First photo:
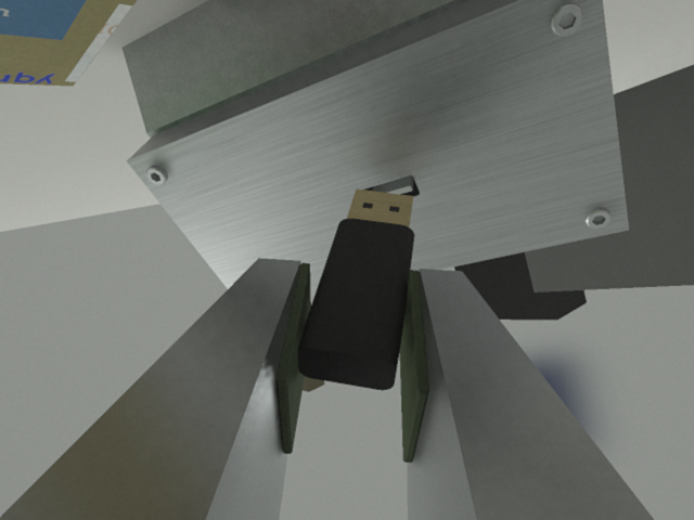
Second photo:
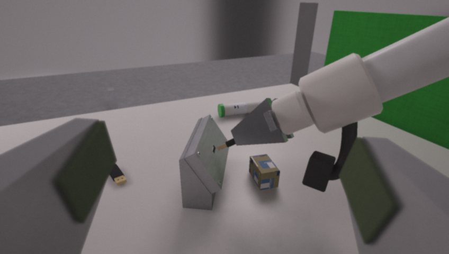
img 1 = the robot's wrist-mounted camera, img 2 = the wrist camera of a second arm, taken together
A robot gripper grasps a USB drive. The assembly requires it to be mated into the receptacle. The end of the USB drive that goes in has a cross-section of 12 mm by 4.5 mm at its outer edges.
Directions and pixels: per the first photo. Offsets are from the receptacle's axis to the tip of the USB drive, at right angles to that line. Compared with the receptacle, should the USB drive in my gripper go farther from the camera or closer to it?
It should go farther from the camera.

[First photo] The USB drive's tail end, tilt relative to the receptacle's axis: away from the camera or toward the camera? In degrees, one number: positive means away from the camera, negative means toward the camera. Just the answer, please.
-1

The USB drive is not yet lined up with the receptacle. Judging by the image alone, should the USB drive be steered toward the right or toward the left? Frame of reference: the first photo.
Toward the right

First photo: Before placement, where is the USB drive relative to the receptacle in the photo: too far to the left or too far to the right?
It's too far to the left.

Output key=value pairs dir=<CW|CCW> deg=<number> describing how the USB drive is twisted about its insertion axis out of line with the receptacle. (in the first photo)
dir=CW deg=26

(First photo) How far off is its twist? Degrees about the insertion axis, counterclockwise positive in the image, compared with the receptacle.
-26
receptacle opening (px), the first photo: [389, 192]
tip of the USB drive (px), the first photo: [383, 201]
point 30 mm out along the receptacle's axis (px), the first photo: [370, 286]
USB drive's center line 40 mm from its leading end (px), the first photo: [349, 351]
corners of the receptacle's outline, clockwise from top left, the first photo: [358, 190], [412, 174], [420, 194], [367, 209]
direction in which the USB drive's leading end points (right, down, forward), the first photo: [0.18, -0.64, 0.74]
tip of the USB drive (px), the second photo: [219, 148]
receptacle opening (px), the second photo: [213, 148]
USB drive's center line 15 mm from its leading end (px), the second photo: [230, 143]
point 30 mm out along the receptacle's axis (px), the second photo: [235, 138]
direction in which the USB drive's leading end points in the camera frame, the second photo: [-0.85, 0.42, 0.31]
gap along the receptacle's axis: 6.7 mm
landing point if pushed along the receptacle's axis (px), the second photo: [214, 150]
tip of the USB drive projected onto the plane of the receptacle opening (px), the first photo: [387, 184]
